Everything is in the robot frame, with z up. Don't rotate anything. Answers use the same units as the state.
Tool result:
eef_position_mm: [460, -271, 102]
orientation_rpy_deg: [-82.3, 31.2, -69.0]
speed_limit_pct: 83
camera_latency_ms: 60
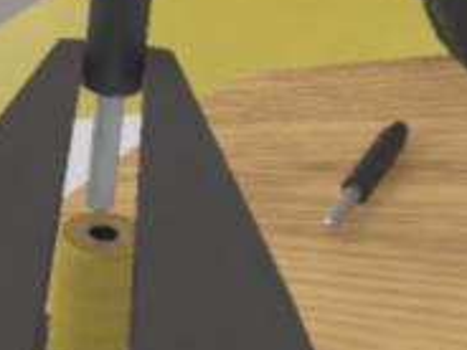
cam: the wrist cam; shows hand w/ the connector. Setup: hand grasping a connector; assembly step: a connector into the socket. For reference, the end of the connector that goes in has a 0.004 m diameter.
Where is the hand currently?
[460, -271, 102]
